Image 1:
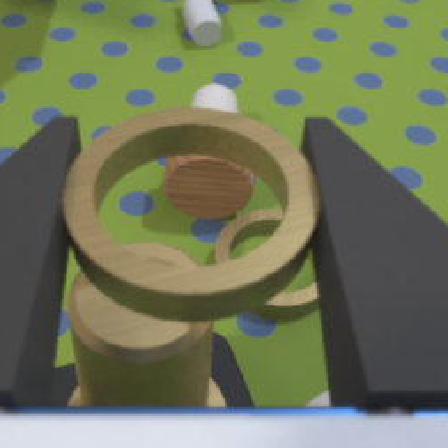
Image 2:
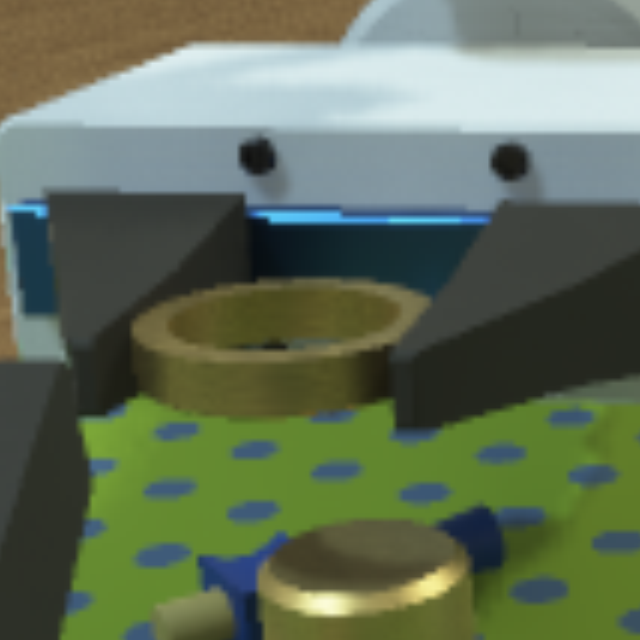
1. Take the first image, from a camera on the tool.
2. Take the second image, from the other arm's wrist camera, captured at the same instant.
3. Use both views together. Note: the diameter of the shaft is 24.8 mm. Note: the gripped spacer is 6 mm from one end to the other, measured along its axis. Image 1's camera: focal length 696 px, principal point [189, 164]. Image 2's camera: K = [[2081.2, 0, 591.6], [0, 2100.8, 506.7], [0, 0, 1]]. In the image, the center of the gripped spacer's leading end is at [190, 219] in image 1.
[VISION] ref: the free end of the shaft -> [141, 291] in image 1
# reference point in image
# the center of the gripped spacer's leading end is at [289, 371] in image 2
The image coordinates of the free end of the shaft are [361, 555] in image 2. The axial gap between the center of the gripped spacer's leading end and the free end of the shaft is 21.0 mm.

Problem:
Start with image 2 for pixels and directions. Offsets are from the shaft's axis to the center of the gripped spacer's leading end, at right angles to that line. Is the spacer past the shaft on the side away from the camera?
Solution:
Yes
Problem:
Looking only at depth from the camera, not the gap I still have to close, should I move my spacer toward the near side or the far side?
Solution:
Toward the near side.
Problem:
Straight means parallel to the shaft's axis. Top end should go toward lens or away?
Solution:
toward
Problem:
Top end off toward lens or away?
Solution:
away
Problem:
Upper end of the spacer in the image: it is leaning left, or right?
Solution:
right
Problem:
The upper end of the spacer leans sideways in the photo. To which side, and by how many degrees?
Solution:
Right, 2.0°
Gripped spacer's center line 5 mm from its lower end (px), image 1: [190, 195]
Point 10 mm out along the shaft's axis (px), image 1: [140, 251]
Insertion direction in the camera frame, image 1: [-0.02, 0.74, 0.67]
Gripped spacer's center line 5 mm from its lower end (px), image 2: [286, 329]
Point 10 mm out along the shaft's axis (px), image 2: [353, 474]
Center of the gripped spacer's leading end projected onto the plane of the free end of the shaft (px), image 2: [309, 541]
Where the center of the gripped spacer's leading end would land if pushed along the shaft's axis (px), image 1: [187, 308]
